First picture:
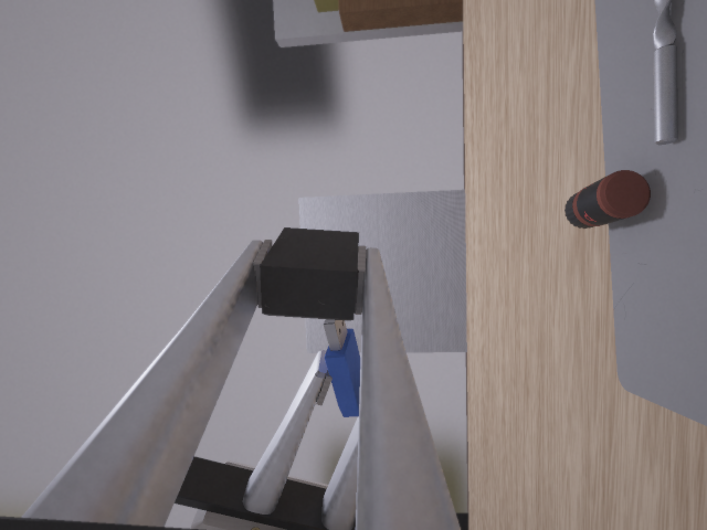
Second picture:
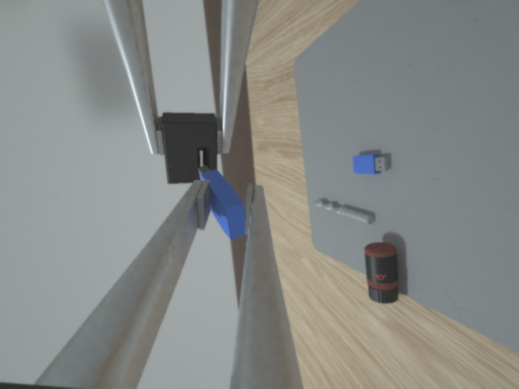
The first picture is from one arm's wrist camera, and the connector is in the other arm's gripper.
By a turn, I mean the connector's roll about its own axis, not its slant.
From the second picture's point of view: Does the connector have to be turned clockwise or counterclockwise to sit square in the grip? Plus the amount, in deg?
clockwise, 8°
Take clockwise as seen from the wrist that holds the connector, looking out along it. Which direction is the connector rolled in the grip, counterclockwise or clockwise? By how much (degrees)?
counterclockwise, 8°
